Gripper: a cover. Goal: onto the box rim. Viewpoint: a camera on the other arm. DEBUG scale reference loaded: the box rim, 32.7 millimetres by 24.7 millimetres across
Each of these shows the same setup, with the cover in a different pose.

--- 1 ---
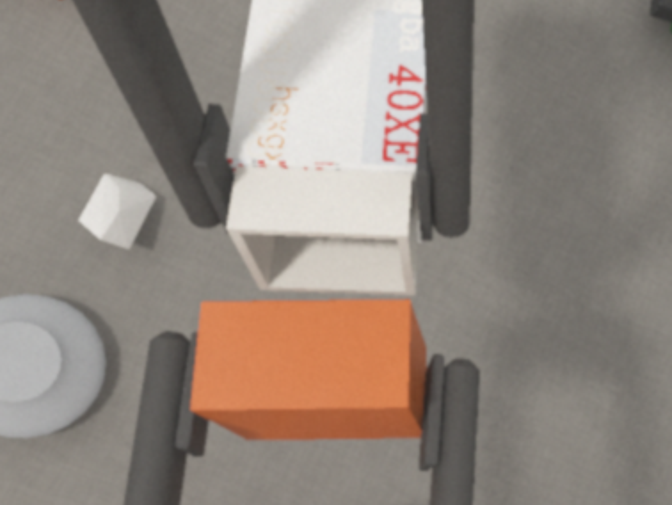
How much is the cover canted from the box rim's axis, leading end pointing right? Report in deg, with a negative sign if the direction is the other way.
-3

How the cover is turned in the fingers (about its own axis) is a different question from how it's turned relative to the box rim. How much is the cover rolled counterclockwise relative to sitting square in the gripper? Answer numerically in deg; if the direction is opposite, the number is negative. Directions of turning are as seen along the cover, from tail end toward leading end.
+12

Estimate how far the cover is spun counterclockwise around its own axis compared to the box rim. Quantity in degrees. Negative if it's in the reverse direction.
+3

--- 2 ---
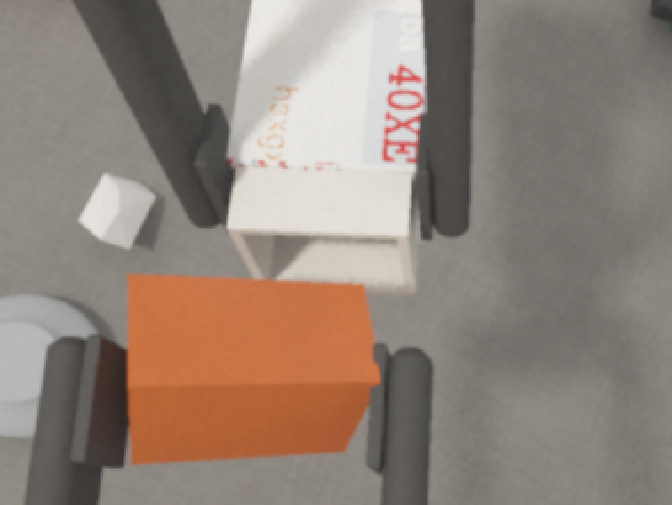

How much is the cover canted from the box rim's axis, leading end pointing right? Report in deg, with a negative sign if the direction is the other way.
-11

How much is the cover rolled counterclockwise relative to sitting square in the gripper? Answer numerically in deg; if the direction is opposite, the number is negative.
-20

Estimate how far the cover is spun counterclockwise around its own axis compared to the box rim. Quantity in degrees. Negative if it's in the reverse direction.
-20

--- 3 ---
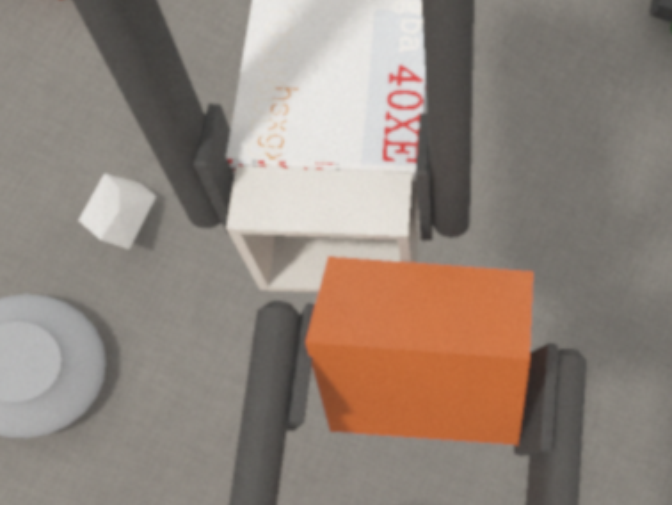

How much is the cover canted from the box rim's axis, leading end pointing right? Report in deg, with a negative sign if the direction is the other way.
+5

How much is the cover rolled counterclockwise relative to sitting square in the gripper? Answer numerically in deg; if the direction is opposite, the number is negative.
+18

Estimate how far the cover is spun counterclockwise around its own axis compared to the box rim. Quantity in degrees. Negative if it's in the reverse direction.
+1

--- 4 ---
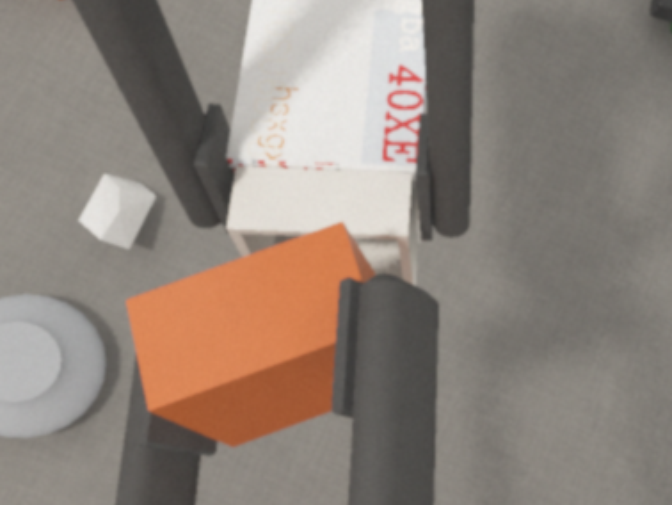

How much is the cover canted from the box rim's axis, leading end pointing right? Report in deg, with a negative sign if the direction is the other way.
-19

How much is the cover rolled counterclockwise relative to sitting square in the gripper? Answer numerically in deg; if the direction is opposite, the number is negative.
-29

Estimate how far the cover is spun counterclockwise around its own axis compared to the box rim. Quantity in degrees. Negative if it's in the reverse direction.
+10

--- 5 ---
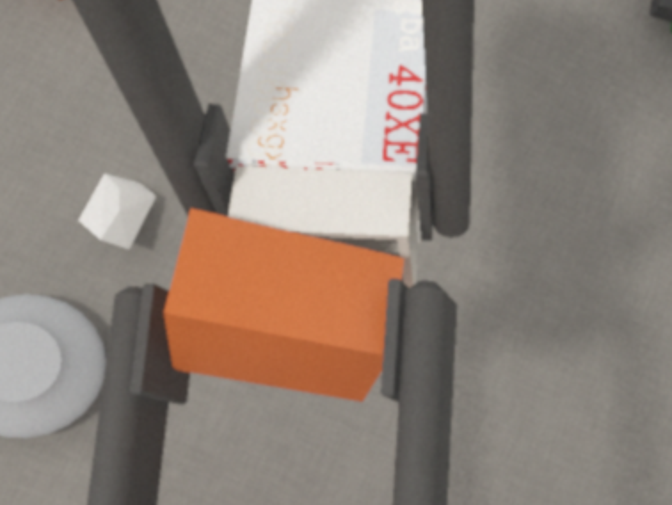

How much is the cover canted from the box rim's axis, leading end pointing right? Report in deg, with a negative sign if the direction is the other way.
+3

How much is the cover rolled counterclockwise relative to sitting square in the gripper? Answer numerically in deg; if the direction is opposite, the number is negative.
-30

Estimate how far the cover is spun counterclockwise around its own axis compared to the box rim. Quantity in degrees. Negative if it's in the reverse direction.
-17

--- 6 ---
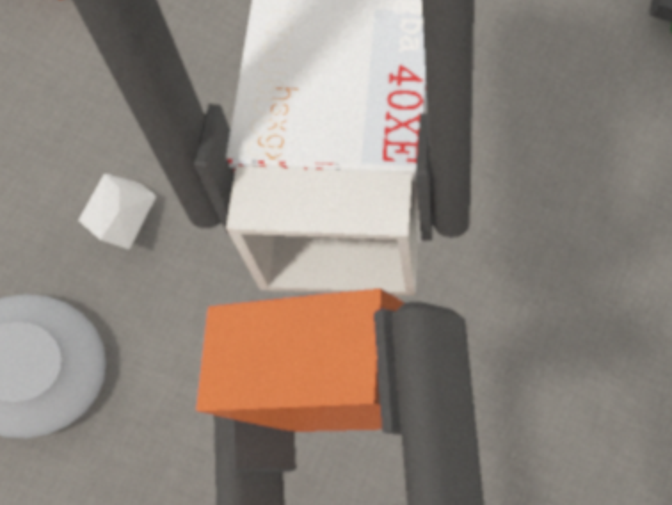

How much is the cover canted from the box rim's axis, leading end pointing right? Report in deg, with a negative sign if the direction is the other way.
-1

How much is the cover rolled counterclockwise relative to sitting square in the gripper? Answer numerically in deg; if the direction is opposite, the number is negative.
-18

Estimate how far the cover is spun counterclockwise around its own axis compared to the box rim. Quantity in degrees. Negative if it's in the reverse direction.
+25

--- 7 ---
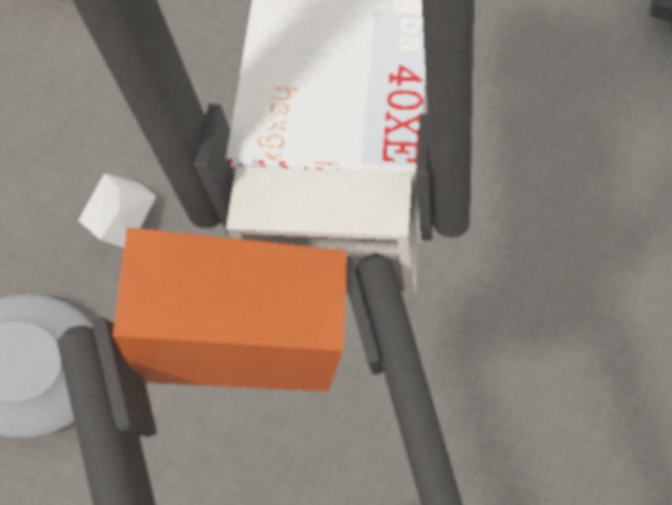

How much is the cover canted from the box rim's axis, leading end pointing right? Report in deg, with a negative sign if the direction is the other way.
-4

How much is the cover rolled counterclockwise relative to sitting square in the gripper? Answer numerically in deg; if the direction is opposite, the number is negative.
-13

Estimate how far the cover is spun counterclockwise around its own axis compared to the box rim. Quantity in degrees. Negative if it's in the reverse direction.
-14

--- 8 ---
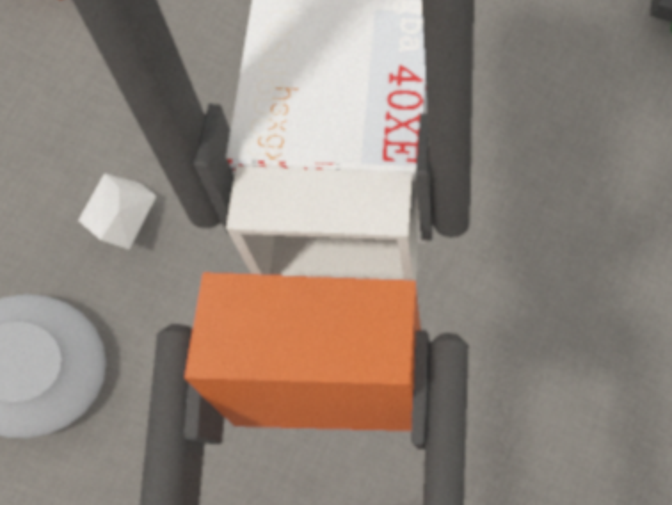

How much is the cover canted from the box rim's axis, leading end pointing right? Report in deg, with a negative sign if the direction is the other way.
0

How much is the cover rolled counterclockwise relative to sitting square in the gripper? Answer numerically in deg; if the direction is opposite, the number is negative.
0

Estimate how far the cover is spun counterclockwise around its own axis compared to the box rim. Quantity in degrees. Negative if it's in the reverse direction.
0
